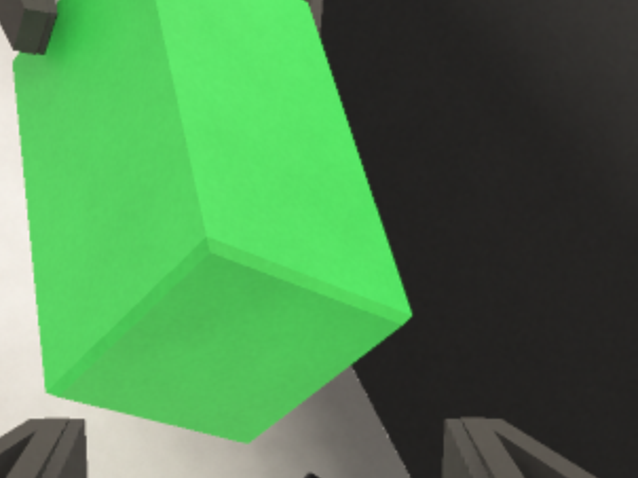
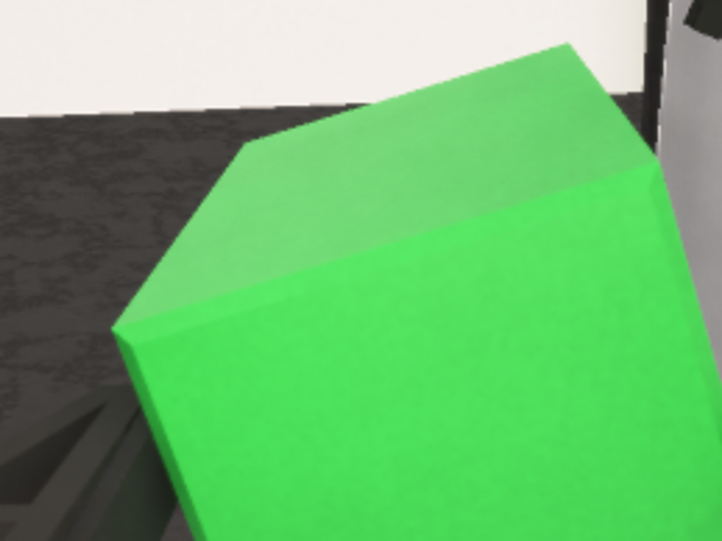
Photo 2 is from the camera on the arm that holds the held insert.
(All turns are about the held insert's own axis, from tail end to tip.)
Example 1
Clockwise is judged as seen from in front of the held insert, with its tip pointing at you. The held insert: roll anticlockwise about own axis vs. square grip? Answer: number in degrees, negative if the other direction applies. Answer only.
-17
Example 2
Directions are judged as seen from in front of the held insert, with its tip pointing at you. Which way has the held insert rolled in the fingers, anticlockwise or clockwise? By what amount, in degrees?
Clockwise, 17 degrees
